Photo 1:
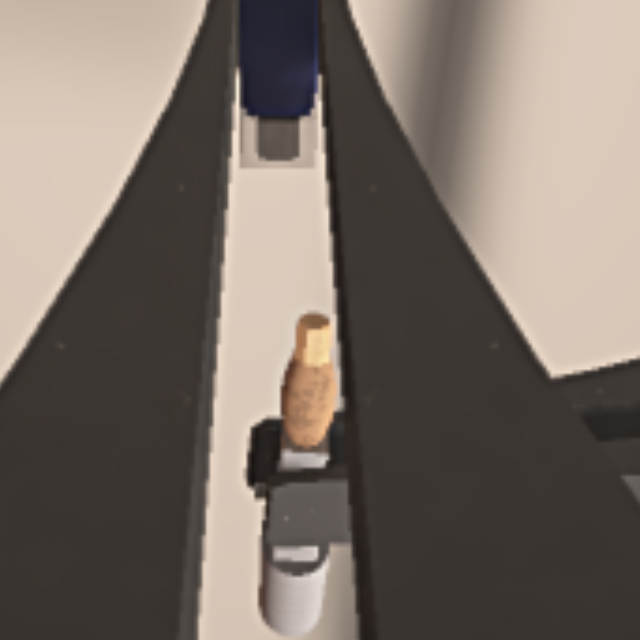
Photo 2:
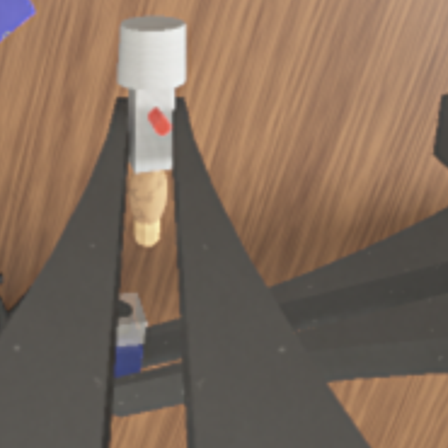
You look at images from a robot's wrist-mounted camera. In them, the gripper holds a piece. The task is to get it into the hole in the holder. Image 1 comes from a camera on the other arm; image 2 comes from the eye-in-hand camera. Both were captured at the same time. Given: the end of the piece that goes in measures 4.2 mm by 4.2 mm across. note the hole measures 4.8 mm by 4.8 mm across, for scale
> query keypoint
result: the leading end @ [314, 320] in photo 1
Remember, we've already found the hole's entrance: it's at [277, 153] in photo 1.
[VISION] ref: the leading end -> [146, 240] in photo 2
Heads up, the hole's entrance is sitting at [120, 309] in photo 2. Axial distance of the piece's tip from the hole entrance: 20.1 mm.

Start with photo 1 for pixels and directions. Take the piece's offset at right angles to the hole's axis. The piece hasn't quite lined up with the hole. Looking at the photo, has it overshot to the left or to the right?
It has overshot to the right.
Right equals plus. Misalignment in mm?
4.4 mm
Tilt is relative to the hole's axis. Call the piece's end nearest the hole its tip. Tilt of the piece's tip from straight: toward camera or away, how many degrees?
Toward, 2°
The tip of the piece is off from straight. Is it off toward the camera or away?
toward
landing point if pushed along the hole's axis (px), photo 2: [137, 323]
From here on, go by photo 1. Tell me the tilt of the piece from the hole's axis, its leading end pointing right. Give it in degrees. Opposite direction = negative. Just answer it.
4
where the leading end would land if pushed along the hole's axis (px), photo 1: [316, 161]
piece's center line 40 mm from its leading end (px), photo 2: [152, 31]
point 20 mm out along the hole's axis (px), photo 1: [277, 309]
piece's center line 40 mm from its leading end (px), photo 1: [290, 595]
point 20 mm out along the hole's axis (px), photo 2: [127, 227]
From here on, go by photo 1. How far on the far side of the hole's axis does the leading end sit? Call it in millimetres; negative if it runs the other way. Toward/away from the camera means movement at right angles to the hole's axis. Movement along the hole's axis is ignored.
-2.4
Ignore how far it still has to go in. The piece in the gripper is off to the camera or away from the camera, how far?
To the camera, 2.4 mm.
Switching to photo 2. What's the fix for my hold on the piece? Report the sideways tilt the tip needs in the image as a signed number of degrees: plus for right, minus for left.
-4°
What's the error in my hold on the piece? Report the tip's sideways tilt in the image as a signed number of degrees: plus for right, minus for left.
4°
